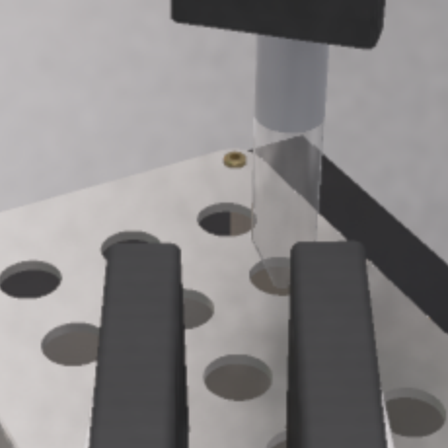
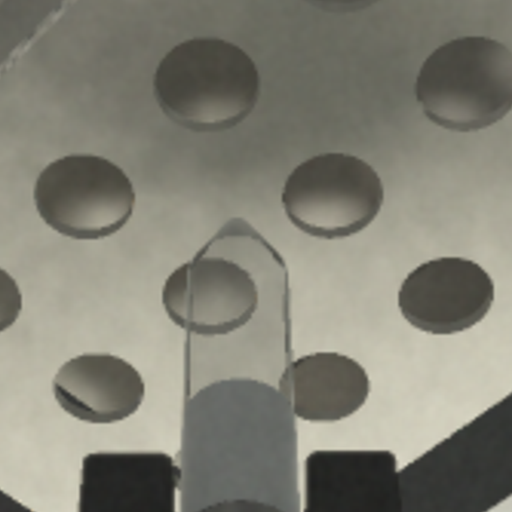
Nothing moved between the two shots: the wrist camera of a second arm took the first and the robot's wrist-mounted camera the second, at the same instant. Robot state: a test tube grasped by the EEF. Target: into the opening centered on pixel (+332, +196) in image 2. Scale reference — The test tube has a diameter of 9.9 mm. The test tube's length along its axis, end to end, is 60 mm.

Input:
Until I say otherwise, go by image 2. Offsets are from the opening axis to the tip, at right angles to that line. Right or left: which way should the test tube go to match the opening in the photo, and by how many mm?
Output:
Right, 10 mm
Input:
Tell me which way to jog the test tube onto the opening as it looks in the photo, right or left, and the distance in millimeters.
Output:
Right, 10 millimeters
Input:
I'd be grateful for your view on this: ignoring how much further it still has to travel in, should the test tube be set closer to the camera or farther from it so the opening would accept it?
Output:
farther
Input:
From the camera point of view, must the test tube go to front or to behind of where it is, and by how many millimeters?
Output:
To behind, 4 mm
